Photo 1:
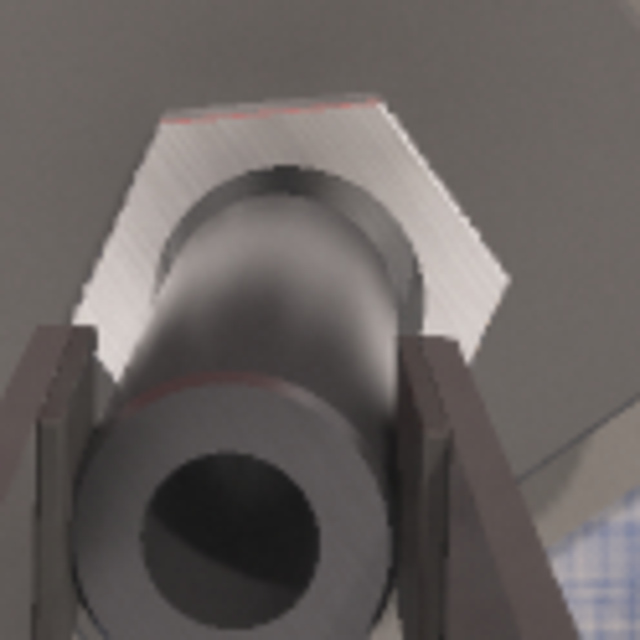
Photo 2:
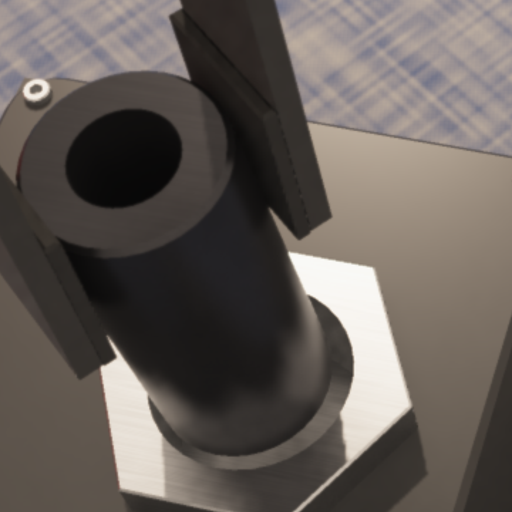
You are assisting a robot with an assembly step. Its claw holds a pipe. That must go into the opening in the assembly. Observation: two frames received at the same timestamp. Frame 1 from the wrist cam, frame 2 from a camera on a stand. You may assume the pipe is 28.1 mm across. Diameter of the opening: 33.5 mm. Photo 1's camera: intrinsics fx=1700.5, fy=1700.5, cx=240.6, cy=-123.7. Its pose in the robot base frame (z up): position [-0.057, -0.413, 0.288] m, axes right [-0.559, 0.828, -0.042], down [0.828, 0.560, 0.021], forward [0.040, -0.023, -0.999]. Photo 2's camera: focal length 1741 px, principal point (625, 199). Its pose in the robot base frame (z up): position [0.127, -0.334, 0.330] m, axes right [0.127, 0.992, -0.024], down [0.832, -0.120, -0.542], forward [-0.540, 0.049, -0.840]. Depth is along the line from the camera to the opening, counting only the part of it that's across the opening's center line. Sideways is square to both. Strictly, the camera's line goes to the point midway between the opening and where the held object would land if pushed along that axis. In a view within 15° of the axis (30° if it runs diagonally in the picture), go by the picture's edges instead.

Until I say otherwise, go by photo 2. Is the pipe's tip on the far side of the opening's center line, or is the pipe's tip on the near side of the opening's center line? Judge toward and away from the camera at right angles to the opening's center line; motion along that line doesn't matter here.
Near side
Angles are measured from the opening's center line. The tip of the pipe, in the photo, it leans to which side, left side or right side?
right
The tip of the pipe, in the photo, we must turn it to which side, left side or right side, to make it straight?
left
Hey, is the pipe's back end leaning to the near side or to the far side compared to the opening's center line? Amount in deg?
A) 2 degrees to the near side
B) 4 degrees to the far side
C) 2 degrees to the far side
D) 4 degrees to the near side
A
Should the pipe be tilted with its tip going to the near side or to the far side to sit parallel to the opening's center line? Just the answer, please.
Near side
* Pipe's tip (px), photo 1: (280, 308)
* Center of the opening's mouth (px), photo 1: (288, 301)
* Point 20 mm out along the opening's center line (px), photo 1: (286, 350)
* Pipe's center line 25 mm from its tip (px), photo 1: (265, 377)
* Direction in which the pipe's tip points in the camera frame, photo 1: [0.09, -0.04, 1.00]
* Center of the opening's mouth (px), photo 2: (250, 374)
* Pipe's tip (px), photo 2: (244, 374)
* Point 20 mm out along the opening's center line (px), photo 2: (223, 313)
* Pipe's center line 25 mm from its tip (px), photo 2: (205, 303)
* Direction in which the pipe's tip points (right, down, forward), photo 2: [0.05, 0.50, 0.86]
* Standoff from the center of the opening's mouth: 1.8 mm
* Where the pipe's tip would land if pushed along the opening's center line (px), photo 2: (247, 379)
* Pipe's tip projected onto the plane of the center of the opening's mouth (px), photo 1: (280, 305)
